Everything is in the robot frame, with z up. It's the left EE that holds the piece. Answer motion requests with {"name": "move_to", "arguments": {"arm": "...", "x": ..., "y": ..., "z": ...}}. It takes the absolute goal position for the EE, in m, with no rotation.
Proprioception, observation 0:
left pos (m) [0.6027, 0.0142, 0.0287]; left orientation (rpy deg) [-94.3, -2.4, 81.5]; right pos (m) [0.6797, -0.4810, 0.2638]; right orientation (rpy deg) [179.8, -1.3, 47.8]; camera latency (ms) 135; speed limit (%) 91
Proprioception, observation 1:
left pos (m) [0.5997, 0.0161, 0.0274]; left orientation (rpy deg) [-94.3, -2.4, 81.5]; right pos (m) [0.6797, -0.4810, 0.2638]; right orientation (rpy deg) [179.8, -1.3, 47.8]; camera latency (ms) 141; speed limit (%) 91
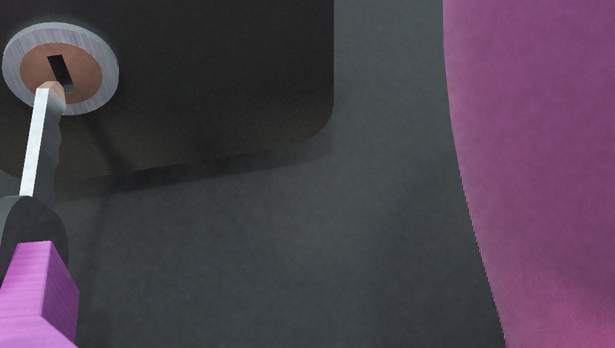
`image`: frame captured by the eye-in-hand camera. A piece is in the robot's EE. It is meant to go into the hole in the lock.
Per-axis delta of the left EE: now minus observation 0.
[-0.0030, 0.0019, -0.0013]
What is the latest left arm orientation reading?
[-94.3, -2.4, 81.5]
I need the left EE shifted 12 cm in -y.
{"name": "move_to", "arguments": {"arm": "left", "x": 0.5997, "y": -0.1039, "z": 0.0274}}
